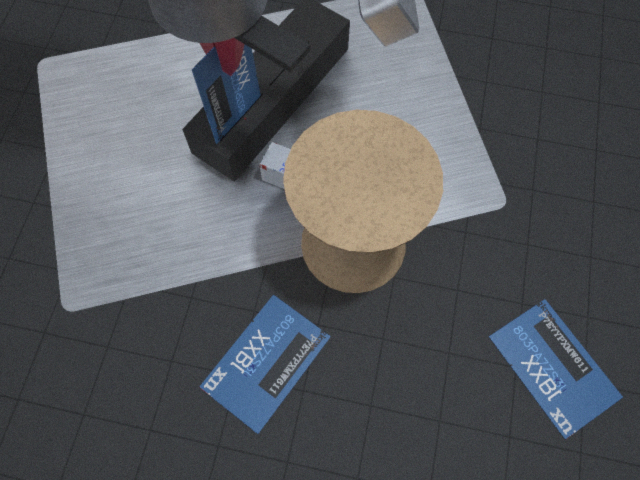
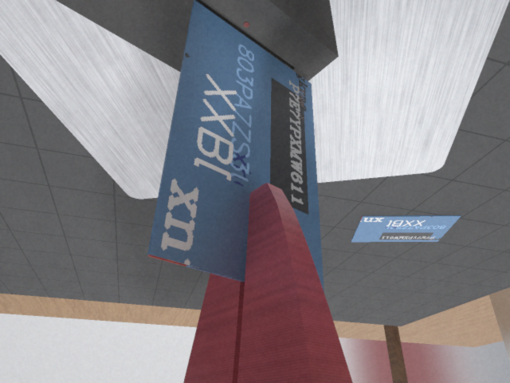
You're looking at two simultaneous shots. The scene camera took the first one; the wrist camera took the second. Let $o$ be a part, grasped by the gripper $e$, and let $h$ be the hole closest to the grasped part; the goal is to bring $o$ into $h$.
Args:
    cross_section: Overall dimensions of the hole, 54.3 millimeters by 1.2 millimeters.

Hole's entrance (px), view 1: (241, 116)
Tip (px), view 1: (238, 119)
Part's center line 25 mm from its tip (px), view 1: (233, 99)
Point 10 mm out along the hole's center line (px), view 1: (240, 109)
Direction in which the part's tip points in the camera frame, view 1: [0.02, 0.39, 0.92]
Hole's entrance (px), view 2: (240, 30)
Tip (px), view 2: (258, 46)
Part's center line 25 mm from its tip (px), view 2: (256, 98)
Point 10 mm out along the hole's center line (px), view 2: (239, 48)
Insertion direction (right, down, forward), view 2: [0.01, -0.85, 0.53]
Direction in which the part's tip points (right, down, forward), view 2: [0.03, -0.86, 0.50]
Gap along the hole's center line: 6.5 mm
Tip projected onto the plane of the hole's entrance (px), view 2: (258, 35)
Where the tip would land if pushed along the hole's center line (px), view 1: (239, 123)

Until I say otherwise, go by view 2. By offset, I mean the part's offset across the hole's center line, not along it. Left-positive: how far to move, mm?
6.6 mm

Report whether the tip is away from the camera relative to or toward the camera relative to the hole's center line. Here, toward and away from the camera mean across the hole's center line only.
Away

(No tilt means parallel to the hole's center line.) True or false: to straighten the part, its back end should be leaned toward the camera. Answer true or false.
true

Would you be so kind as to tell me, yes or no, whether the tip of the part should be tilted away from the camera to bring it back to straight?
Yes

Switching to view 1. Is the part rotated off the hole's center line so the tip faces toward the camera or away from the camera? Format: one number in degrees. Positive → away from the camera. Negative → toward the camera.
-1

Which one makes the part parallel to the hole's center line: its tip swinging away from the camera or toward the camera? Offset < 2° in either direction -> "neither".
neither
